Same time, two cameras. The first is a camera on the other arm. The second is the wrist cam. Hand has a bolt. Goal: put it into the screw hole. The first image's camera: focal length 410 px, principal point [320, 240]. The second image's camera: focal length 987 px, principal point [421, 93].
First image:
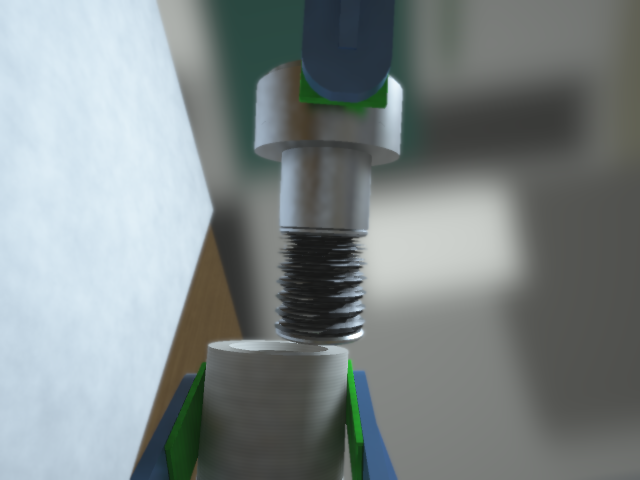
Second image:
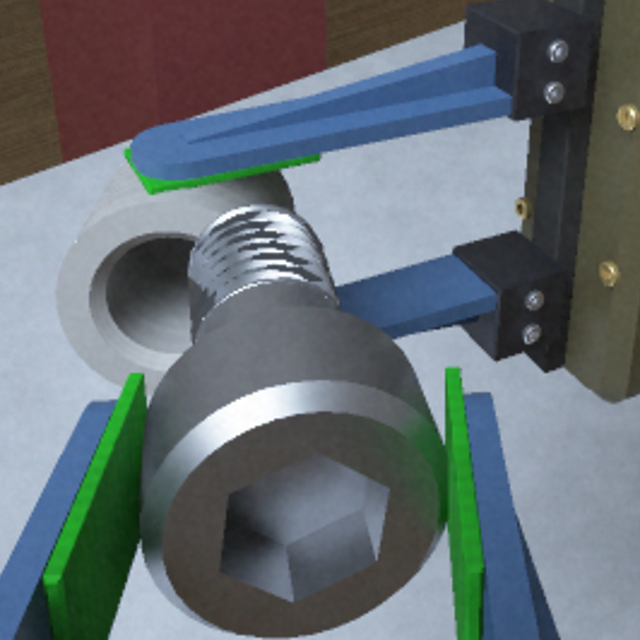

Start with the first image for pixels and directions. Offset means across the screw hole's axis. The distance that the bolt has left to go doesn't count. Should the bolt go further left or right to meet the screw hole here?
left

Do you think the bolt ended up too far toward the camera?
Yes

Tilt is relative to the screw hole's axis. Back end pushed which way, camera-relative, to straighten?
Away from the camera.

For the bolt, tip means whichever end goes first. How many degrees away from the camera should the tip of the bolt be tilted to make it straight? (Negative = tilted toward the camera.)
-10°

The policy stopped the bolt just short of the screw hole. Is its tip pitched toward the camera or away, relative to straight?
Its tip is pitched away from the camera.
